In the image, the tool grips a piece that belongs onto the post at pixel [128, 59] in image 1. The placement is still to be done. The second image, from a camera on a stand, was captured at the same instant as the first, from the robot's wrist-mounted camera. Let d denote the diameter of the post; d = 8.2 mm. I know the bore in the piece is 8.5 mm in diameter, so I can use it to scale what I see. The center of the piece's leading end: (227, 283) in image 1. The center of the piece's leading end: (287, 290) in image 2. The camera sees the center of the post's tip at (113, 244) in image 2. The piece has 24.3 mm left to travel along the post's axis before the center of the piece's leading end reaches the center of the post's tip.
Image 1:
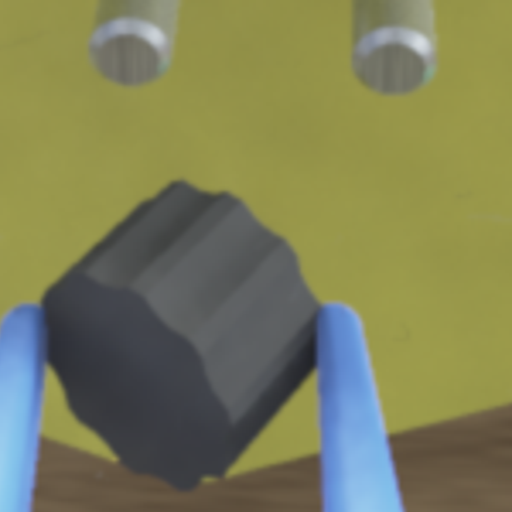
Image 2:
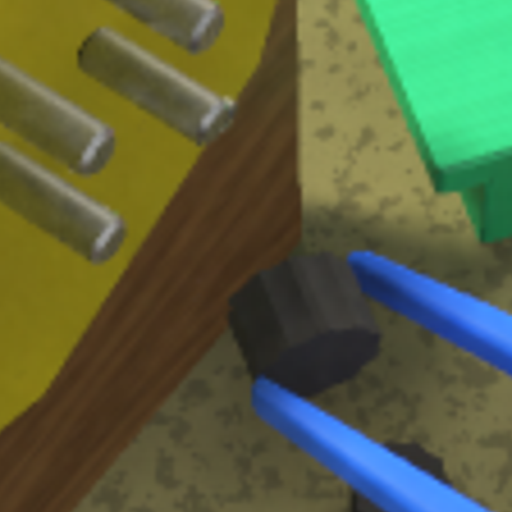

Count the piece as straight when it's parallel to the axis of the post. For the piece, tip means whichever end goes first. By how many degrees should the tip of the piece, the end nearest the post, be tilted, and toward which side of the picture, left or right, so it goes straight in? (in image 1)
32.2° to the left

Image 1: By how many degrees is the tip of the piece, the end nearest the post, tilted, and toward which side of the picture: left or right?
32.2° to the right

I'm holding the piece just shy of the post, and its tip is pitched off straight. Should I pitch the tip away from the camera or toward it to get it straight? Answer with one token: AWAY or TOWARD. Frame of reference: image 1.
AWAY

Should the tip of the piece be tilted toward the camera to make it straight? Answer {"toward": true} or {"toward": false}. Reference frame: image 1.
{"toward": false}

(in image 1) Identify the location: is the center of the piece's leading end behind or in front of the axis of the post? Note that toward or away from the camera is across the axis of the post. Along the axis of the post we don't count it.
Behind

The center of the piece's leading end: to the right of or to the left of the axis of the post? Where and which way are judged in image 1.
Right
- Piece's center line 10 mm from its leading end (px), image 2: (311, 345)
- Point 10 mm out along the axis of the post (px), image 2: (166, 279)
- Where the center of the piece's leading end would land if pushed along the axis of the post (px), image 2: (160, 207)
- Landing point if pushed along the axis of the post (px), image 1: (242, 101)

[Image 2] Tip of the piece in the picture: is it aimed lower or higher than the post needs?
higher

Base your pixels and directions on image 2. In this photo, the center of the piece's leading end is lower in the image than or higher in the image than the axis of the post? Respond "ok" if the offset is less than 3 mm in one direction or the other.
Higher

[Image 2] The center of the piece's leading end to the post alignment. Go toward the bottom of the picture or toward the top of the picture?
Down
